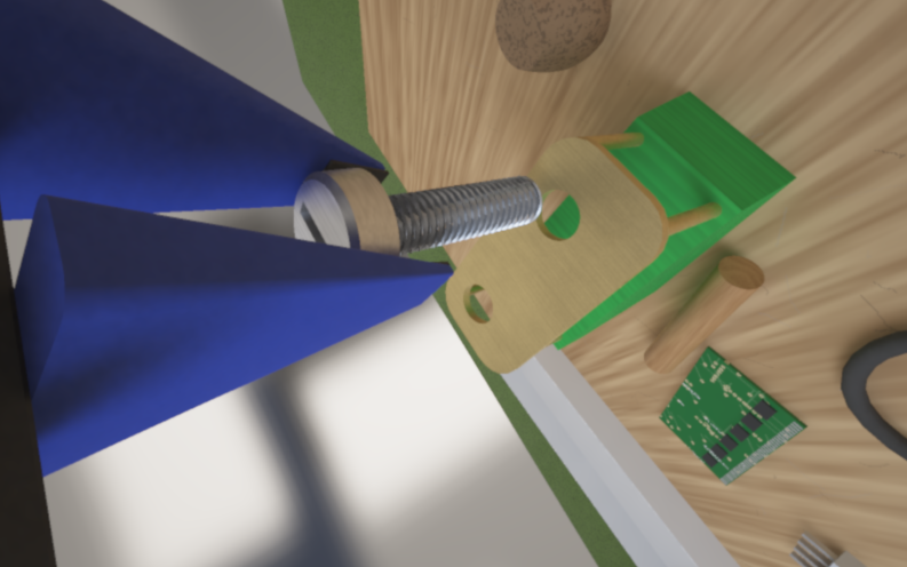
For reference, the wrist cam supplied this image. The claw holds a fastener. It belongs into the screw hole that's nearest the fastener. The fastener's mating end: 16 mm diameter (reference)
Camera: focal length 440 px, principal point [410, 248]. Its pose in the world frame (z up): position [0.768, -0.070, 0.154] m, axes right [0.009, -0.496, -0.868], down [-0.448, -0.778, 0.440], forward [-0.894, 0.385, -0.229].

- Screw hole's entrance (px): [556, 215]
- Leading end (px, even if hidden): [523, 200]
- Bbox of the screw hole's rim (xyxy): [535, 189, 580, 241]
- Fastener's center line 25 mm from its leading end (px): [468, 210]
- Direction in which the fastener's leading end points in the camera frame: [0.79, -0.19, 0.59]
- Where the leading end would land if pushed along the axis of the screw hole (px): [539, 196]

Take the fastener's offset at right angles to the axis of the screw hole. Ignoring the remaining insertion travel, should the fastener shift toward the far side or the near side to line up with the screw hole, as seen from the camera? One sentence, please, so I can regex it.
It should shift toward the near side.

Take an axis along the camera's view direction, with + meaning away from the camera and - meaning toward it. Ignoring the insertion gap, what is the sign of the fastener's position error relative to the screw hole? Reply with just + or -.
+

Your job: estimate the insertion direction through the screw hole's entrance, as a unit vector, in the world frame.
[-0.43, -0.02, -0.90]

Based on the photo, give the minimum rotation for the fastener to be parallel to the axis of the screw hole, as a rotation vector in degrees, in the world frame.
[0, 0, 0]

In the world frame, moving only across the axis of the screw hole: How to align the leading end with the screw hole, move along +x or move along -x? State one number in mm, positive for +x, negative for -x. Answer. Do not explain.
0.5

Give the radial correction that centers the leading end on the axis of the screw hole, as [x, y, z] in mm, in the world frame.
[0.5, -8.7, -0.1]
